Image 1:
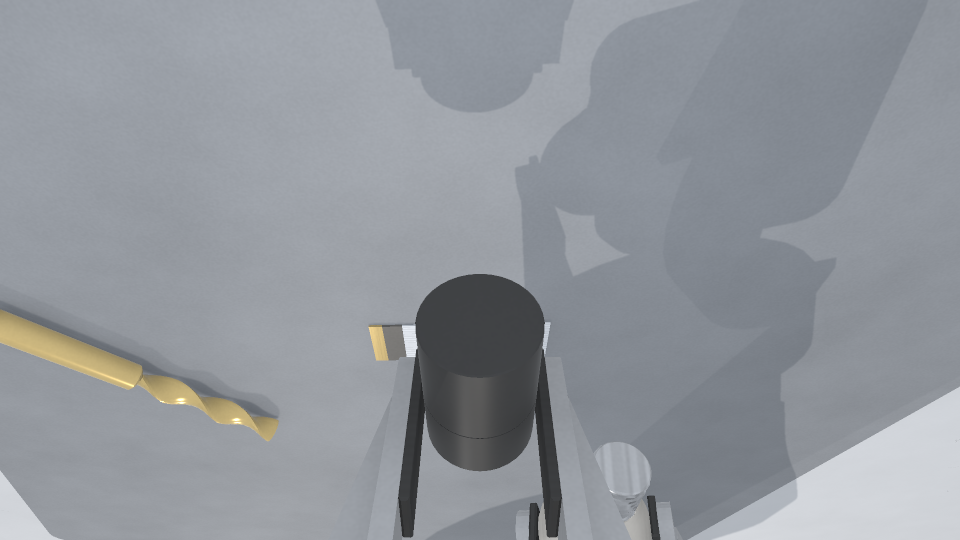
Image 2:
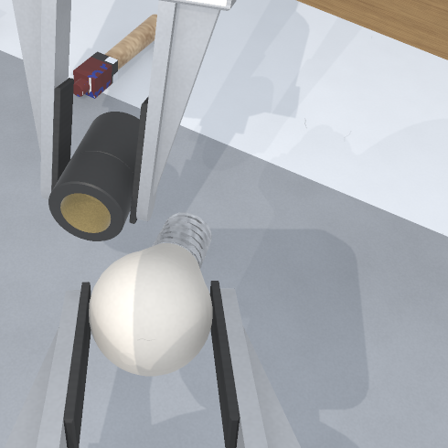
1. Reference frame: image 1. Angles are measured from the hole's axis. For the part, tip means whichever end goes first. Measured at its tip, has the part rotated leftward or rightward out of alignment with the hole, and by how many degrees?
Rightward, 4°
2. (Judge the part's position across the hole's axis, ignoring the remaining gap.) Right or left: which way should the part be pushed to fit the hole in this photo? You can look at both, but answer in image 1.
It should be pushed to the left.
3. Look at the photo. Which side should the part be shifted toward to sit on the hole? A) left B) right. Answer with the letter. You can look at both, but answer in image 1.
A
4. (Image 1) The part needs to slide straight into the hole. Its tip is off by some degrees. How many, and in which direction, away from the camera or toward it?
6 degrees, away from the camera.
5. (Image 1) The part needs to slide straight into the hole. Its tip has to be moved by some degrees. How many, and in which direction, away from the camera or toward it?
6 degrees, toward the camera.
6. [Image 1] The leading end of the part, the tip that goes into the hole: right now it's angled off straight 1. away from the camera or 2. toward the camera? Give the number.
1
